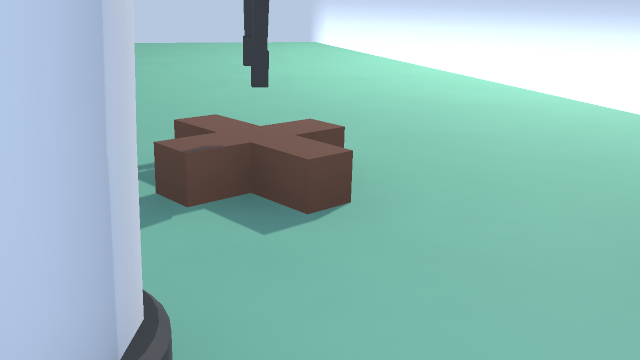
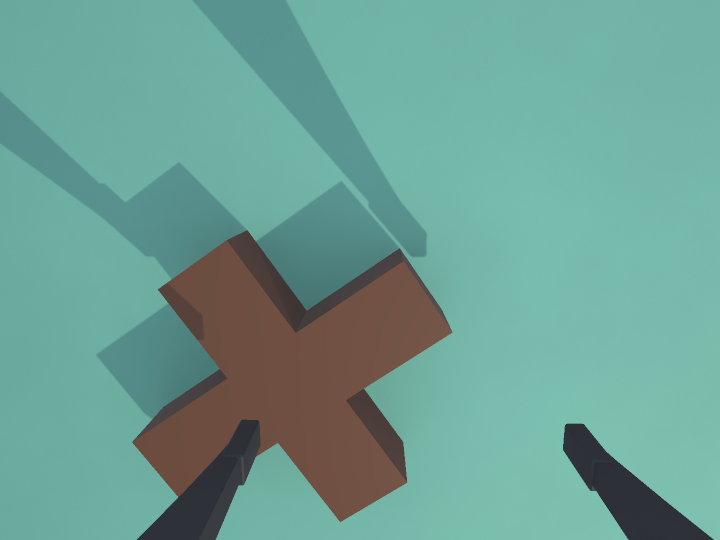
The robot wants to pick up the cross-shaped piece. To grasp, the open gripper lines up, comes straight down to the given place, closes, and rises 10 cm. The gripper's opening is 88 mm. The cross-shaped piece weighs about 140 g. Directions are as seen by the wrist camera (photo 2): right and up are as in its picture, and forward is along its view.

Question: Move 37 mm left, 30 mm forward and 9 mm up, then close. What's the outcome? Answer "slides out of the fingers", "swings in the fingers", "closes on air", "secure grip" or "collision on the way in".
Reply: secure grip

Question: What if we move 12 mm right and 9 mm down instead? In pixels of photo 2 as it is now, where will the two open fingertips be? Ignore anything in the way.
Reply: (300, 463) and (604, 467)

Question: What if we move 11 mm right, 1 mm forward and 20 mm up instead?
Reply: (298, 365) and (598, 367)

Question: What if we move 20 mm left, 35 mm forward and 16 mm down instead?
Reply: (224, 445) and (466, 448)

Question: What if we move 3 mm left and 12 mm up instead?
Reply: (249, 393) and (552, 396)
